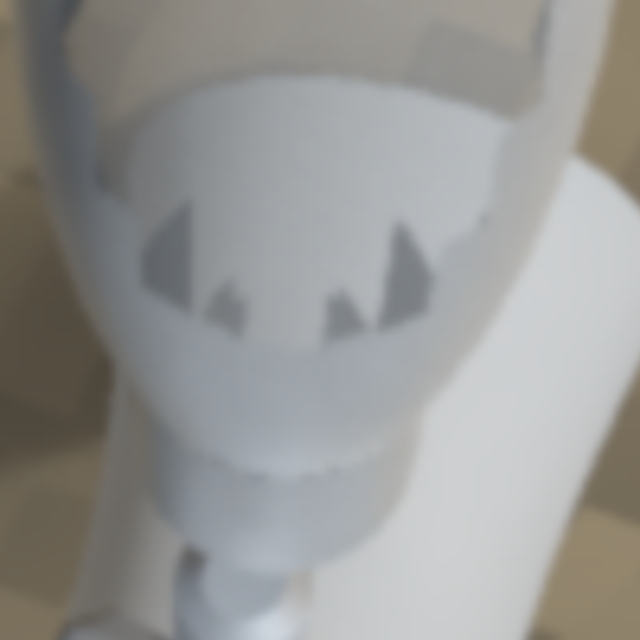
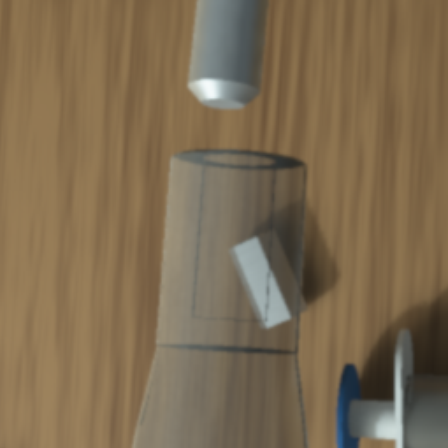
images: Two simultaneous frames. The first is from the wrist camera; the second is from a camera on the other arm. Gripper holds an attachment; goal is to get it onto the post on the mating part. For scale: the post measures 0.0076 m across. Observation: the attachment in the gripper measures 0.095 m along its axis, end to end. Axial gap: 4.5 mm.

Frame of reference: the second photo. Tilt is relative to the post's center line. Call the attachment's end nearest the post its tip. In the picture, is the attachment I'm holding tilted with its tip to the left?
Yes
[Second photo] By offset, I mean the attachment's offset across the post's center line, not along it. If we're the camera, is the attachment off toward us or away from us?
away from us
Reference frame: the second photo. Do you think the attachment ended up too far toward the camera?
No
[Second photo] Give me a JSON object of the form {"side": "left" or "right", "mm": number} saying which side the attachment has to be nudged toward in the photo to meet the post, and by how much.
{"side": "left", "mm": 2.4}
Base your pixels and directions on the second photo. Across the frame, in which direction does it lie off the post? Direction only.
right
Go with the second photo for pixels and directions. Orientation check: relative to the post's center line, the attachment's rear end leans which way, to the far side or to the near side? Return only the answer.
Far side
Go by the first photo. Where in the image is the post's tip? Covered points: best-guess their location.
(244, 579)
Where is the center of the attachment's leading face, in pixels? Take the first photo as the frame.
(275, 435)
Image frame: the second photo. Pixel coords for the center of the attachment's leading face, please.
(239, 160)
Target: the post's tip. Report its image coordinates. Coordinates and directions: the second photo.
(222, 104)
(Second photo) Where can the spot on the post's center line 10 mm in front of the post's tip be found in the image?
(212, 199)
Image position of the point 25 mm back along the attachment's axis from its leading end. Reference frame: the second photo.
(224, 398)
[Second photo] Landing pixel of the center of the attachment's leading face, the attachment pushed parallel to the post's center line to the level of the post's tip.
(243, 119)
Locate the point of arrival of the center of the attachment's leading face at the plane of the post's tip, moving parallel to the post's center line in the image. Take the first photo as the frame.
(272, 453)
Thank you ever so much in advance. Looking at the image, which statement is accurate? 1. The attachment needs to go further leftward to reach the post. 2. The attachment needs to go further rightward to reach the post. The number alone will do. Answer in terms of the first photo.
1
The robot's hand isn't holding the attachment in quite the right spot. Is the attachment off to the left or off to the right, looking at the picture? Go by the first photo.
It's off to the right.
